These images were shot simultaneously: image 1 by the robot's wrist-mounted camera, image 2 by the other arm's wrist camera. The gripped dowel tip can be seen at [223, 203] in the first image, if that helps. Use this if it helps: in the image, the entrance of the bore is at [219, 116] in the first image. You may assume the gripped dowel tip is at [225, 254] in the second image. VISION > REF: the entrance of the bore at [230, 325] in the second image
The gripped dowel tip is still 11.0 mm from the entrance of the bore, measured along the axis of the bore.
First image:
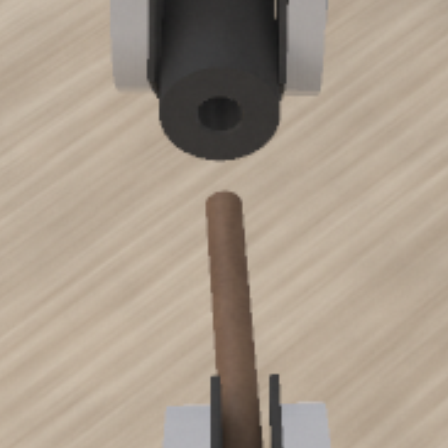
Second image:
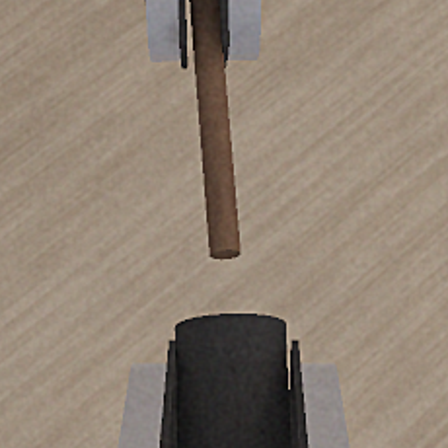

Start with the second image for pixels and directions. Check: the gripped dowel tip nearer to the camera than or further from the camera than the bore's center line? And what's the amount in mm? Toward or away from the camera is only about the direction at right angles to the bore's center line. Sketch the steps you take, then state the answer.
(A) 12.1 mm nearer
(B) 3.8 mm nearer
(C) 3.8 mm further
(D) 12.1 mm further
The second image: tip at [225, 254], bore at [230, 325]
The first image: tip at [223, 203], bore at [219, 116]
Let g be the gap along the axis, d the offset away from the second image's camera, and s the offset to the right in the second image
s ≈ -0.4 mm
In the second image it looks 9.9 mm out along the axis: 0.98 g - 0.21 d = 9.9
In the first image it looks 10.1 mm out along the axis: 0.67 g + 0.74 d = 10.1
Solving: g = 10.9 mm, d = 3.8 mm
Answer: C

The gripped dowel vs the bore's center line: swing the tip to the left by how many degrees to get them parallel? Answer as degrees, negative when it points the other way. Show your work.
Tip at [225, 254]
30 mm back along its center line: [209, 57]
If it were straight, that would be at [219, 54]
The difference has a component of 10.2 px to the left
At about 6.9 px/mm, that's 10.2 / 6.9 = 1.5 mm
Its back end leans asin(1.5 / 30) = 3° that way, so its tip points to the right
Answer: +3

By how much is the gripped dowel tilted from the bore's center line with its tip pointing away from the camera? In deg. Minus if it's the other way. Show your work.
Tip at [225, 254]
30 mm back along its center line: [209, 57]
If it were straight, that would be at [219, 54]
The difference has a component of 2.2 px further from the camera
At about 3.32 px/mm, that's 2.2 / 3.32 = 0.7 mm
Its back end leans asin(0.7 / 30) = 1° that way, so its tip points nearer to the camera
Answer: -1
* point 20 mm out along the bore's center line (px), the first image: [220, 239]
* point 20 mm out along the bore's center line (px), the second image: [225, 183]
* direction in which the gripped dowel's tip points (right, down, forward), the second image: [0.08, 0.98, -0.21]
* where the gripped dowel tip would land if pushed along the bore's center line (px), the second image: [227, 331]
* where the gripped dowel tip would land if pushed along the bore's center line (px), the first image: [223, 139]
